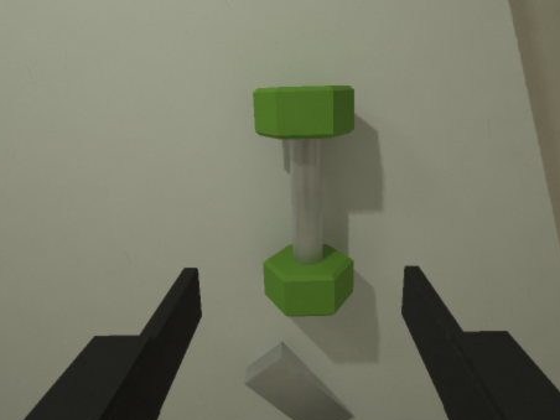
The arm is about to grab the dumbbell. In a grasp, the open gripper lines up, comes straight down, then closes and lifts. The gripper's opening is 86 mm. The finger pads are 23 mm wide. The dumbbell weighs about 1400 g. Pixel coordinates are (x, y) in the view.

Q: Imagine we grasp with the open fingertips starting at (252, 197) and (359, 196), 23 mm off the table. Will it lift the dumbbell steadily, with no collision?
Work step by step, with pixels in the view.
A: Way in: clear.
The fingers overlap it by 21 mm from their tips.
Width at the pads: 24 mm
Once gripped, the pads press on it head-on.
Weight: about 1400 g
Center of mass: (306, 199), 1 mm horizontally from the middle of where it's gripped
The pads can hold that.
Answer: Yes
